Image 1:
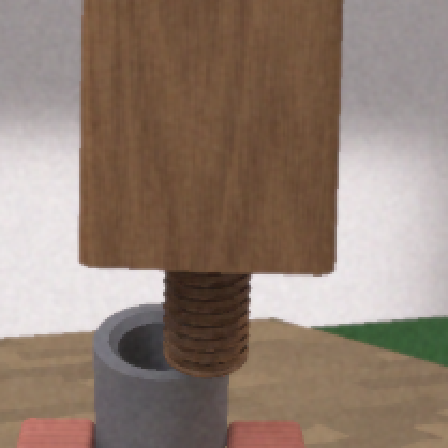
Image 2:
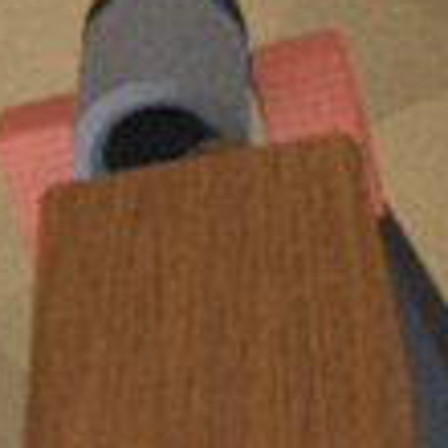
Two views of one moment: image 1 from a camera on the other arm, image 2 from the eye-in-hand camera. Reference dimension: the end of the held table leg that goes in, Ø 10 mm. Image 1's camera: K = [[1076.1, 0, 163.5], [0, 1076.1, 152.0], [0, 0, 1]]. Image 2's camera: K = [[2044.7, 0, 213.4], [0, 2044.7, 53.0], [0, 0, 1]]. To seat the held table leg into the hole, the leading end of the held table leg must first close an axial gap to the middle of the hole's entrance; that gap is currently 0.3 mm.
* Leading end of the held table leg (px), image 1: [205, 355]
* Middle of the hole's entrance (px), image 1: [161, 339]
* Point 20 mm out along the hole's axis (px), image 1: [162, 186]
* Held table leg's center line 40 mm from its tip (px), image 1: [213, 16]
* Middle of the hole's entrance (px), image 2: [160, 162]
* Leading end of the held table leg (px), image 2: [227, 185]
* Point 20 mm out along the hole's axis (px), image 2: [155, 291]
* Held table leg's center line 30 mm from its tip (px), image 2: [228, 384]
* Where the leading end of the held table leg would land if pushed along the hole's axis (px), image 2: [227, 183]
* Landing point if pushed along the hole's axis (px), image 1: [205, 357]
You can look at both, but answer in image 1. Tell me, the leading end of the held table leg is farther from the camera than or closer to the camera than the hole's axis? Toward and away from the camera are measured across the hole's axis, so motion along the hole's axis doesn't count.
Closer
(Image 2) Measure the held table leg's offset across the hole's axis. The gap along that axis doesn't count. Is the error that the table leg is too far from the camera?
Yes
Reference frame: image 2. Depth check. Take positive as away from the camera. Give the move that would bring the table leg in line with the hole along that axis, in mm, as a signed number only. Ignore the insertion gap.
-2
